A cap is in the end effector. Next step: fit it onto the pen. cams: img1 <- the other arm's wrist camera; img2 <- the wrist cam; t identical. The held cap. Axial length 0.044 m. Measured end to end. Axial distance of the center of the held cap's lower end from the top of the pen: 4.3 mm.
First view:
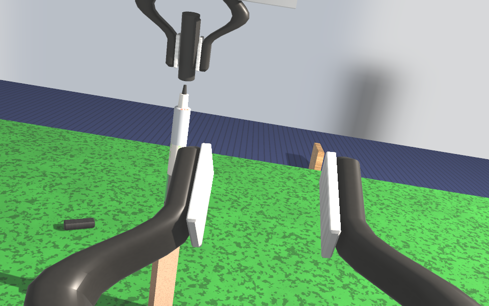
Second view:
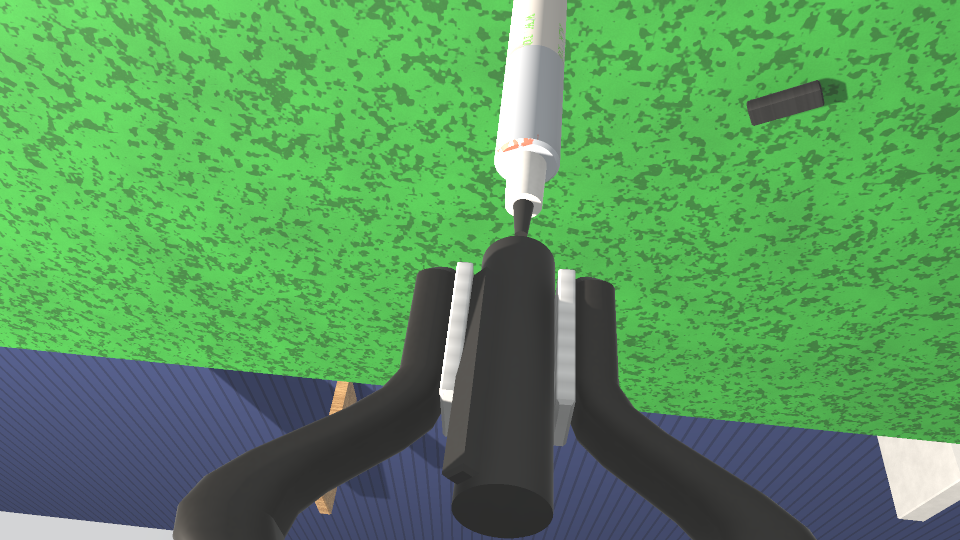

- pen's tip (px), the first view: (185, 84)
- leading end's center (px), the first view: (186, 78)
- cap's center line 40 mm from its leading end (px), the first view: (190, 19)
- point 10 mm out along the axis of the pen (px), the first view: (186, 70)
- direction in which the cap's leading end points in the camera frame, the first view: [-0.14, 0.86, 0.50]
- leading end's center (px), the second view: (518, 263)
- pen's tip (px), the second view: (521, 235)
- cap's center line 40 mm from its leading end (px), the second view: (503, 482)
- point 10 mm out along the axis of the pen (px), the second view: (516, 285)
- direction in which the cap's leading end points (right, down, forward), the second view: [0.09, -0.66, 0.75]
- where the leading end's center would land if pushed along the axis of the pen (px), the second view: (520, 242)
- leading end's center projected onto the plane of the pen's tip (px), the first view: (185, 84)
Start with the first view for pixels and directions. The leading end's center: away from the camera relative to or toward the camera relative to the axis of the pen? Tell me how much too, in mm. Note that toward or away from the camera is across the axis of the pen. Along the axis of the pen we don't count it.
away, 1.8 mm
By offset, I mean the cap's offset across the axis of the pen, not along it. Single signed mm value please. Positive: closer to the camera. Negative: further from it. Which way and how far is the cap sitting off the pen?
-1.8
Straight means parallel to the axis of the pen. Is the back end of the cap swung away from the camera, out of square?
No
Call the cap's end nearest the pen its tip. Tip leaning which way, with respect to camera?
Away from the camera.
